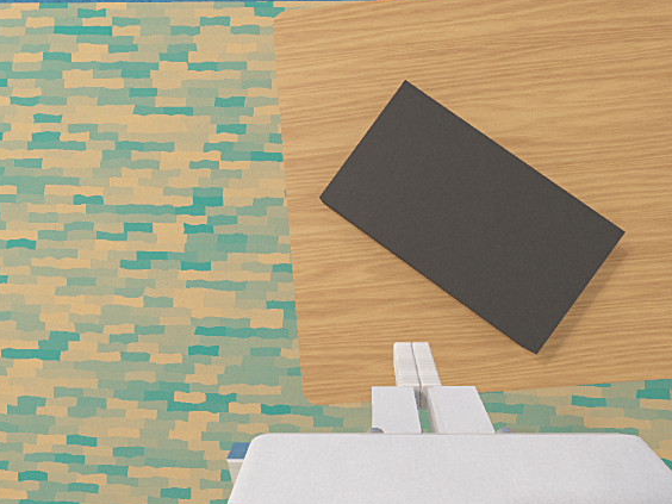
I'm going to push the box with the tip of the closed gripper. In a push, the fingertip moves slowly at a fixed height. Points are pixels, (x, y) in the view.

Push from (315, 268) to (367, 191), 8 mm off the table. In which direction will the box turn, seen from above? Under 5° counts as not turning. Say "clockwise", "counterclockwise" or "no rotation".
clockwise
